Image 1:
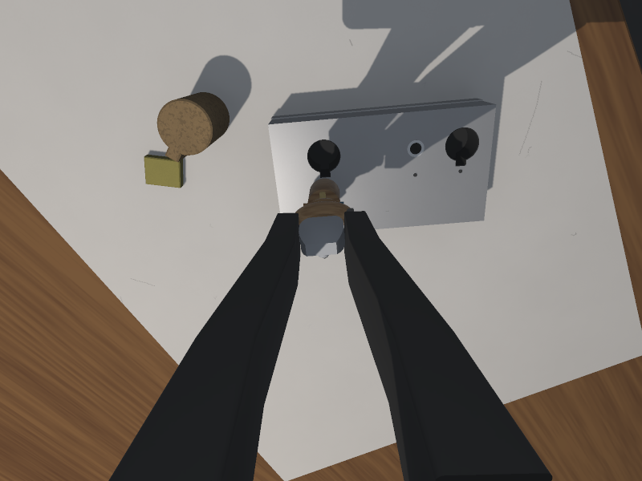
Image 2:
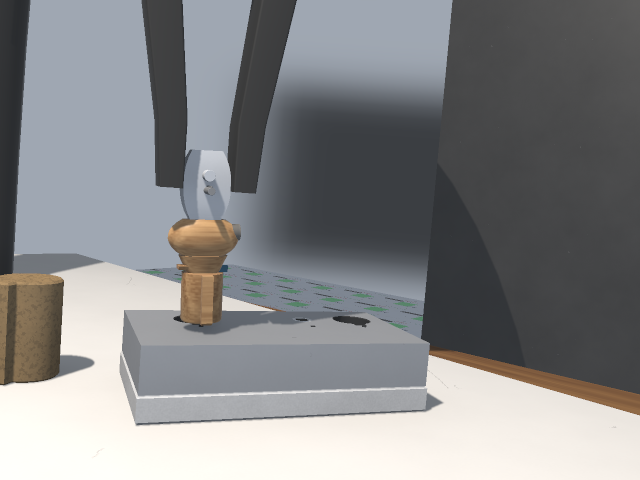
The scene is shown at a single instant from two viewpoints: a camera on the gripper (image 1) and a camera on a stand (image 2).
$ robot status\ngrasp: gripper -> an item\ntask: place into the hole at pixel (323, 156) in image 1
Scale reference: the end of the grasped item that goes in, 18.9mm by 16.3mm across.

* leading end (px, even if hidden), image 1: x=324, y=192
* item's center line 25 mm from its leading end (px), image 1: x=323, y=209
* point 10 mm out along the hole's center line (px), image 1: x=324, y=161
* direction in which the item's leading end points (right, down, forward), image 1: [0.03, -0.44, 0.90]
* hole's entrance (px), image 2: x=194, y=319
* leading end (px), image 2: x=200, y=319
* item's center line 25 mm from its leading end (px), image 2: x=203, y=257
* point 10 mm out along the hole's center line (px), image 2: x=195, y=295
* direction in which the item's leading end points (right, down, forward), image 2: [-0.05, 0.99, 0.10]
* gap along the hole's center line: 3.8 mm
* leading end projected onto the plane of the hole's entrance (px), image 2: x=200, y=329
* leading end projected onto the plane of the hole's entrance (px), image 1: x=324, y=190
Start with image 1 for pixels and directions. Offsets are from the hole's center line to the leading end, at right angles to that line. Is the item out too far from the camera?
Yes
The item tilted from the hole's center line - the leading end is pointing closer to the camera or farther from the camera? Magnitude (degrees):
1° closer
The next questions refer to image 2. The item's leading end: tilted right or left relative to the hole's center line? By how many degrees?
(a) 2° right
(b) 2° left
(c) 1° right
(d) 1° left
a
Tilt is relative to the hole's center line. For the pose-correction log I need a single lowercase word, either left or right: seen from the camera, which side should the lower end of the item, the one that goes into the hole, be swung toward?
left
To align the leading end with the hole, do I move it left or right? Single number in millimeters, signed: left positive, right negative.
2.7
